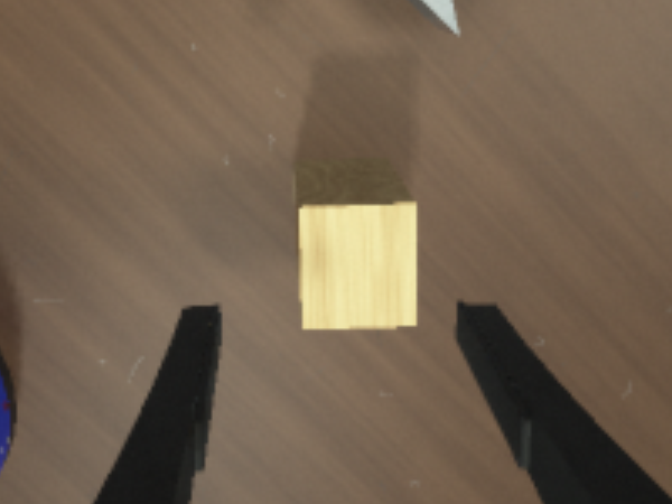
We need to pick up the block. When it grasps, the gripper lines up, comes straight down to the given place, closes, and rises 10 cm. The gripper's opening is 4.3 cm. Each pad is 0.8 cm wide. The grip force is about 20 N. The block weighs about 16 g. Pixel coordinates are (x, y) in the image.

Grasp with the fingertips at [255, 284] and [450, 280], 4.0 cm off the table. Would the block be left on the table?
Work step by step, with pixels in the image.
Way in: clear.
Between the pads: nothing. They close 0.4 cm short of it.
Answer: Yes.
